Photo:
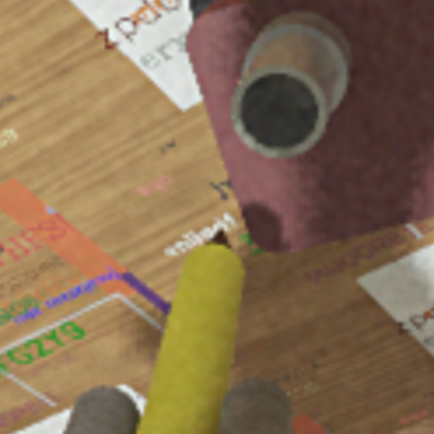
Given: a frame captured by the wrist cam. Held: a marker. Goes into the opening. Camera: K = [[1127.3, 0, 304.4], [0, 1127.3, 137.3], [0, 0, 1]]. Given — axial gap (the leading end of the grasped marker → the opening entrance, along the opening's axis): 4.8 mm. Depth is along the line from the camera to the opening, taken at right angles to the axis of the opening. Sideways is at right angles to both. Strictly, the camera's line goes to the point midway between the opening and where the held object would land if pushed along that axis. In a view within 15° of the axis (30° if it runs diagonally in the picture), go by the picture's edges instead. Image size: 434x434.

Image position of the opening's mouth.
(278, 111)
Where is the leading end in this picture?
(221, 231)
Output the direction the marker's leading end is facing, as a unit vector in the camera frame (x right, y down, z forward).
[0.01, -0.29, 0.96]
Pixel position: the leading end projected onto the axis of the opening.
(275, 118)
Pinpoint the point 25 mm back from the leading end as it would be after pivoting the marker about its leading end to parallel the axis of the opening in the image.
(198, 283)
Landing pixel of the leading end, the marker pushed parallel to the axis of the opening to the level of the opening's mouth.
(225, 222)
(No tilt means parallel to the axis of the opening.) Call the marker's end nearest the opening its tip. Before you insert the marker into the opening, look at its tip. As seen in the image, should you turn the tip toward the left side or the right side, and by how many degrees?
The right side, 4.9 degrees
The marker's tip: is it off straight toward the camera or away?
Away, by 2.7°.
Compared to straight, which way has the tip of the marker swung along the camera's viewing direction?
Away from the camera
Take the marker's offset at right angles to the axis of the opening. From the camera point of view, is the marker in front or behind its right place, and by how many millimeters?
Behind, 27 mm
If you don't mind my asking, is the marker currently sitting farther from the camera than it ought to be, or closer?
farther
